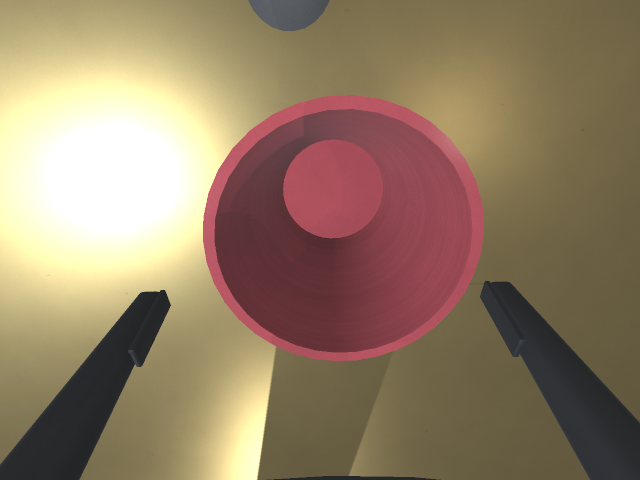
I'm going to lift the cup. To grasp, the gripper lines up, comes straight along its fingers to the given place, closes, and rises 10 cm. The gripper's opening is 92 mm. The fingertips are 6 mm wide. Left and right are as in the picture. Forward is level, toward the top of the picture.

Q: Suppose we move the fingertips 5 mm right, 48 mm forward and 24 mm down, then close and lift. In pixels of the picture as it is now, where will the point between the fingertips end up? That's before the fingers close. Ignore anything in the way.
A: [338, 120]

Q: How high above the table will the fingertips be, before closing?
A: 72 mm

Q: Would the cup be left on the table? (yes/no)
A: yes

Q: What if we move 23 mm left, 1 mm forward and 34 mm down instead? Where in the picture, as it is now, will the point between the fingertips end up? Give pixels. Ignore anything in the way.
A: [264, 248]

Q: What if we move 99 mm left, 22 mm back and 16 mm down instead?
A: [46, 325]
